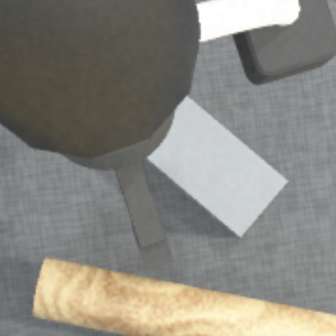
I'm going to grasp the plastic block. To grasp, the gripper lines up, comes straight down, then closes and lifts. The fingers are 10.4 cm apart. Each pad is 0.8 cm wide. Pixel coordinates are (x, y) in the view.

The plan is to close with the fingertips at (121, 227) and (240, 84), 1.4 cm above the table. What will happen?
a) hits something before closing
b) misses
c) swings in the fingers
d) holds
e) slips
d
